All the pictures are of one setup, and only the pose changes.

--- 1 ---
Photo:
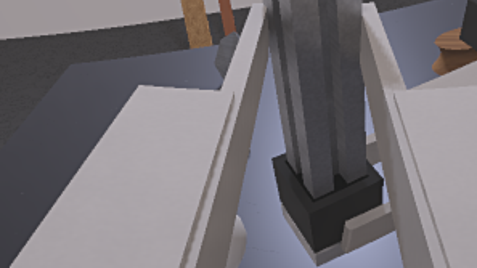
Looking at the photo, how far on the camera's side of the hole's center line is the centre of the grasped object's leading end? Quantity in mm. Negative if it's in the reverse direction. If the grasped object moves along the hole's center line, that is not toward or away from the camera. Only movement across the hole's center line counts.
0
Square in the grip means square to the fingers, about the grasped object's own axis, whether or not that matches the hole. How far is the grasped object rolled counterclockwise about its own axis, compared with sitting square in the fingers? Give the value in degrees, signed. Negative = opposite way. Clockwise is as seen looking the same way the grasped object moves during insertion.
28

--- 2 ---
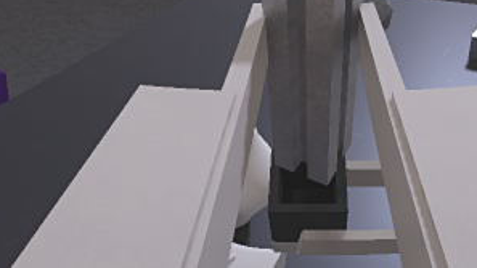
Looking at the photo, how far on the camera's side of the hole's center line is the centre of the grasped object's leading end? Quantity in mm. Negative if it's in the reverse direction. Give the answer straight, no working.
-1
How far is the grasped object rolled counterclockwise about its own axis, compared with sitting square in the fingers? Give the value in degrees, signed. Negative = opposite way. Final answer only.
-26

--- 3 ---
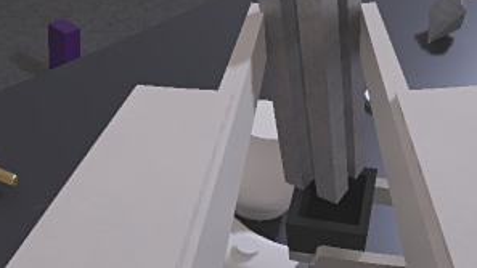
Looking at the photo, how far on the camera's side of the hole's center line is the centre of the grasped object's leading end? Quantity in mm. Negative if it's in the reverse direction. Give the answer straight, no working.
-1
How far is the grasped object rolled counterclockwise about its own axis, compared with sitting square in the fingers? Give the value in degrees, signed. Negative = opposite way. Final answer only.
-32

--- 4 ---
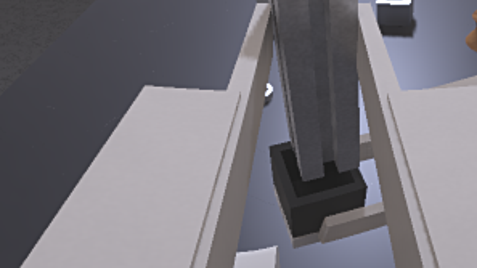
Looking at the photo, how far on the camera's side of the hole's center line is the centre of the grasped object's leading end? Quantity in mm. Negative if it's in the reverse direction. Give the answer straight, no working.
-1
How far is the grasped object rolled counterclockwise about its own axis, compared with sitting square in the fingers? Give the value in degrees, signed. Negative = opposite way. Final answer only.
15

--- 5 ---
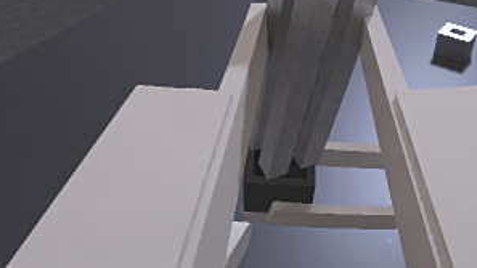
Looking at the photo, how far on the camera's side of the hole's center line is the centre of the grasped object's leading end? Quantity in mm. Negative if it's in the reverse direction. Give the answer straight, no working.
11
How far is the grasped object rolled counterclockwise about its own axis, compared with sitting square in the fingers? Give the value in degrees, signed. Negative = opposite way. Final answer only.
28
